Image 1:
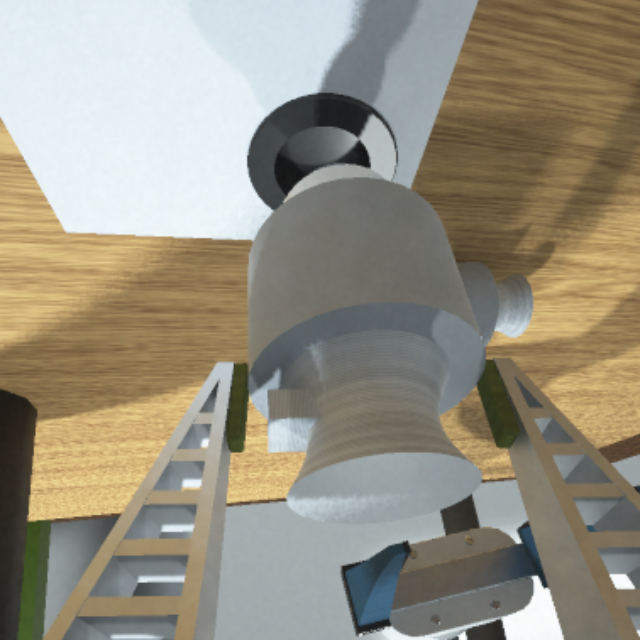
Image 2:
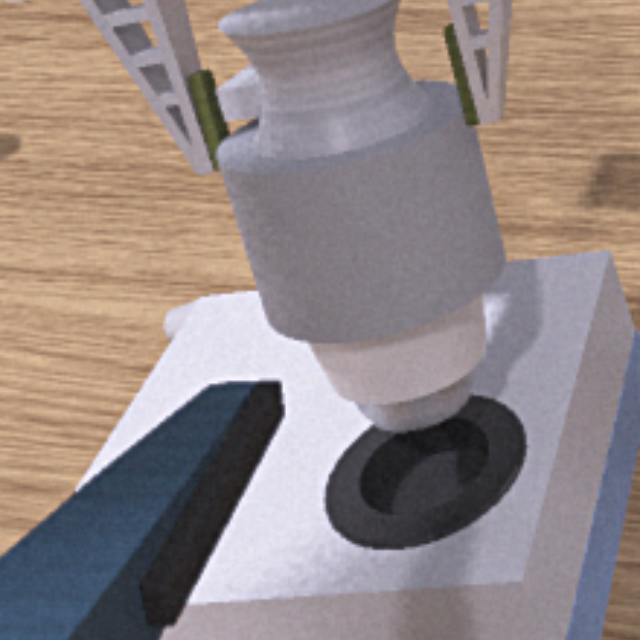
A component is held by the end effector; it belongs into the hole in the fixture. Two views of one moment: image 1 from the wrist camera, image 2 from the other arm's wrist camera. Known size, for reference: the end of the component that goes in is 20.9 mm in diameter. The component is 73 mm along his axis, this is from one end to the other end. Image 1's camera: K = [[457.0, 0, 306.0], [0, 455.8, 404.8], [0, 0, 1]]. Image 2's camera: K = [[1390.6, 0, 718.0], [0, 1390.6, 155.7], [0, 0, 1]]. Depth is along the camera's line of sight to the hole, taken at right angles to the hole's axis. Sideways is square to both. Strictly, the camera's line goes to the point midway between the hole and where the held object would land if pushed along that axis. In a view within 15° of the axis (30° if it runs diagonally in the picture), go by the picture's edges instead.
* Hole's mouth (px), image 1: (322, 171)
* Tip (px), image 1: (335, 199)
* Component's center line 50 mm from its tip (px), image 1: (363, 372)
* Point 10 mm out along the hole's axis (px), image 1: (323, 201)
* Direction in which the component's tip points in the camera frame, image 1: [-0.06, -0.85, 0.52]
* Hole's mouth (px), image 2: (424, 464)
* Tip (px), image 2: (420, 403)
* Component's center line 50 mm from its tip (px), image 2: (349, 139)
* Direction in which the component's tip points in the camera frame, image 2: [0.15, 0.92, 0.37]
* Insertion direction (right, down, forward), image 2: [0.21, 0.83, 0.52]
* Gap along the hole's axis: 12 mm
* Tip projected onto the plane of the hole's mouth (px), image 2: (441, 452)
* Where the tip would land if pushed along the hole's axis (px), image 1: (333, 162)
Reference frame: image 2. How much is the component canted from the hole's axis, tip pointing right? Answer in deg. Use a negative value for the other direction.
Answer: -7
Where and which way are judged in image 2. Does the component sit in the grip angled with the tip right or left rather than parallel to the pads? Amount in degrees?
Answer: Left, 3 degrees
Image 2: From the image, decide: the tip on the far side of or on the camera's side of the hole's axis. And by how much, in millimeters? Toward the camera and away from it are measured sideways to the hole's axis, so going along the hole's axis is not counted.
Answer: Far side, 1 mm
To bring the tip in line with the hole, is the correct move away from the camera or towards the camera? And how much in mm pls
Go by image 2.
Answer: Towards, 1 mm
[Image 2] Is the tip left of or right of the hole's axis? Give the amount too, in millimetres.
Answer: Right, 4 mm
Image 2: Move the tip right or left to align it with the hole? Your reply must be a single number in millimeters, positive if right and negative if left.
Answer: -4
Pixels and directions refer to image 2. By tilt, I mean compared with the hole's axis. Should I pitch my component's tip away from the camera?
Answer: Yes.
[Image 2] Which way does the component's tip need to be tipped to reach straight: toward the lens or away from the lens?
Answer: Away from the lens, by 8°.
